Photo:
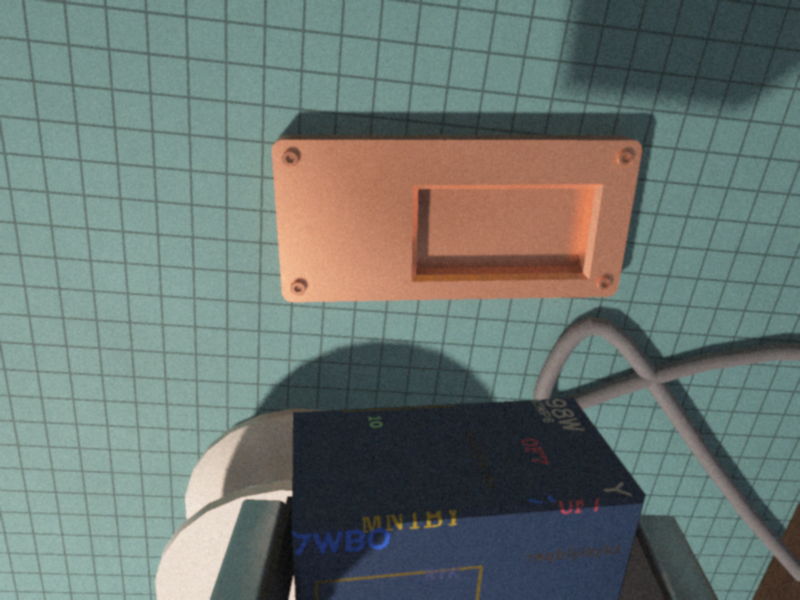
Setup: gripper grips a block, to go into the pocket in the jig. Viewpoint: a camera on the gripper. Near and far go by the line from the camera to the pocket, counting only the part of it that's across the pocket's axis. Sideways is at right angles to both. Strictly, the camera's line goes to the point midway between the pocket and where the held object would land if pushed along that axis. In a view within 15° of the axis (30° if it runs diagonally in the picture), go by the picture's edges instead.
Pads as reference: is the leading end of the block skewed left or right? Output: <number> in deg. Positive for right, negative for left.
-9
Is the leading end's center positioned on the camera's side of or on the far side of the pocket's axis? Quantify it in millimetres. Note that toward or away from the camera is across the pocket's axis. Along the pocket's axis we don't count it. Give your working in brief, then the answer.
Leading end at (432, 460), pocket at (505, 234)
Gap along the axis ≈ 88.6 mm
Pushed straight in, it lands at (403, 292)
Its miss has a component of 15.3 px away from the camera
Scale that way ≈ 2.73 px/mm
Offset = 15.3 / 2.73 = 5.6 mm
Final answer: 5.6 mm to the far side
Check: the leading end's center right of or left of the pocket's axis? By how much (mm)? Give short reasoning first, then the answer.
Leading end at (432, 460), pocket at (505, 234)
Gap along the axis ≈ 88.6 mm
Pushed straight in, it lands at (403, 292)
Its miss has a component of 115.8 px left
Scale that way ≈ 2.98 px/mm
Offset = 115.8 / 2.98 = 38.9 mm
Final answer: 38.9 mm left
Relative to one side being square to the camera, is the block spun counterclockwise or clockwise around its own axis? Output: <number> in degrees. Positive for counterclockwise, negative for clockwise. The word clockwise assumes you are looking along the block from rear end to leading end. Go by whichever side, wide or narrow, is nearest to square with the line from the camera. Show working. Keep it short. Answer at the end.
Across its leading end, its midline runs from (299, 469) to (557, 452)
Square to the camera, that would run from (306, 500) to (557, 420)
So it's rolled about 18° clockwise
Final answer: -18
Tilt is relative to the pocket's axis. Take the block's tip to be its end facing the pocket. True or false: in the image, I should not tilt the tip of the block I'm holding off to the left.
True
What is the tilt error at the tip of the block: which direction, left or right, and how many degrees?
Left, 5°
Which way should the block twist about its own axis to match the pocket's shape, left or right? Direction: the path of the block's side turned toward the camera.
Left
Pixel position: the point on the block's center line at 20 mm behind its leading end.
(454, 530)
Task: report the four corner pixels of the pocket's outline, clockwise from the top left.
(418, 190), (597, 189), (584, 274), (416, 277)
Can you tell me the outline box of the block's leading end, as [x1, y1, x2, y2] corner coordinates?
[297, 399, 567, 520]
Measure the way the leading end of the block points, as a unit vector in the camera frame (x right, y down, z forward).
[-0.15, -0.40, 0.90]
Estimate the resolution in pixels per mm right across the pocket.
3.1
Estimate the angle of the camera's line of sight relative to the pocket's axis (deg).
23
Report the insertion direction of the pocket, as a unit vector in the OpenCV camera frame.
[-0.07, -0.41, 0.91]
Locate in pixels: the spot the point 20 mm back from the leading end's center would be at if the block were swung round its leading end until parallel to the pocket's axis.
(445, 531)
